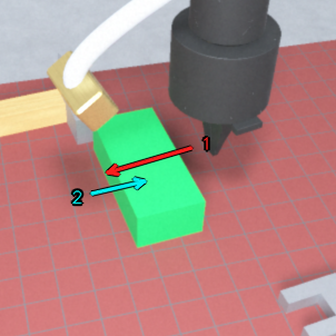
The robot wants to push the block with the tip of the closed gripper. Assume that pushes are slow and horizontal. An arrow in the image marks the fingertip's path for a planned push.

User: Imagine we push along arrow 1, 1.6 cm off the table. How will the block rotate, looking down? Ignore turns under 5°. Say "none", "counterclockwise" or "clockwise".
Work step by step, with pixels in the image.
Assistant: The push goes from [190, 148] to [108, 172].
In the image, it goes mostly left.
The center of mass is at [144, 173].
The push's line passes above the center of mass.
Pushing left, above the center of mass, turns it counterclockwise.
Answer: counterclockwise
